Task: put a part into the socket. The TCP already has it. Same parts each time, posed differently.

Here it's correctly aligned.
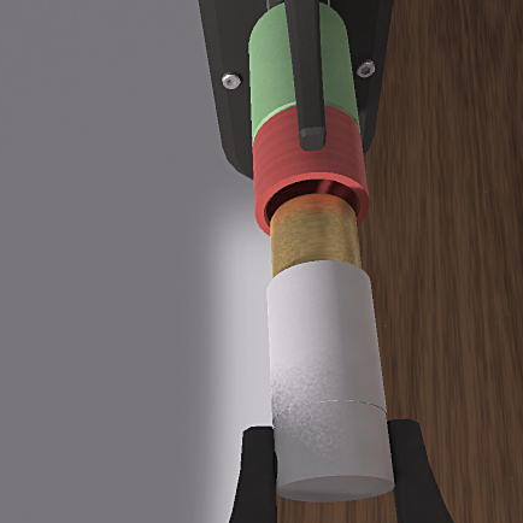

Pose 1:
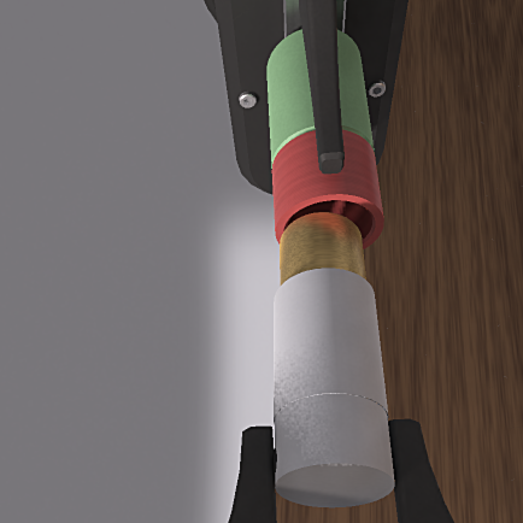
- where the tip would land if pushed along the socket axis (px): [319, 227]
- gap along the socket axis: 4 mm

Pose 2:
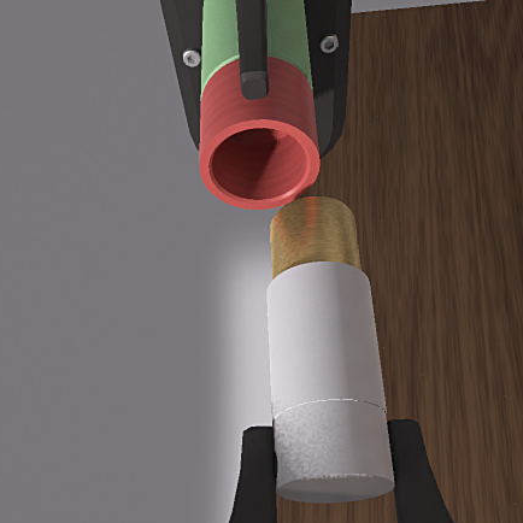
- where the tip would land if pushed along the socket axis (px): [310, 204]
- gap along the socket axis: 5 mm

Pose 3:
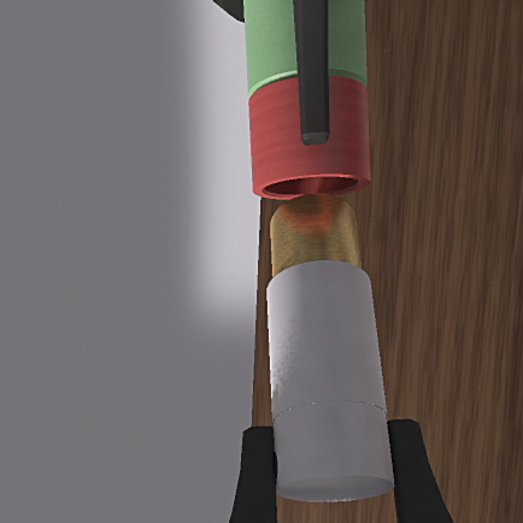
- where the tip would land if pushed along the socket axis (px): [311, 190]
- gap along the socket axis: 6 mm

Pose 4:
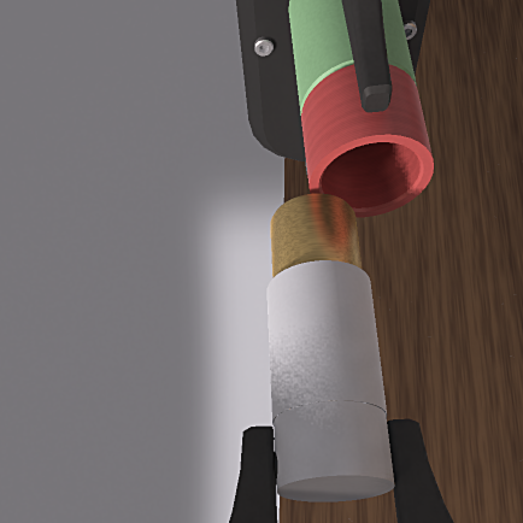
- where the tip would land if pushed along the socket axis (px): [311, 214]
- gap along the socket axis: 2 mm

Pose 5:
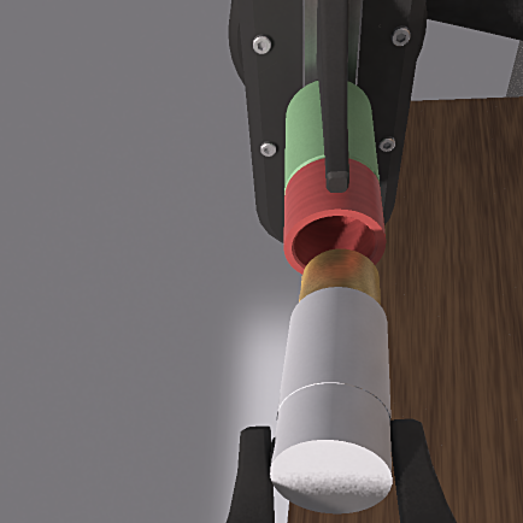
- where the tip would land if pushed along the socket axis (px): [338, 252]
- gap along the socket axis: 9 mm
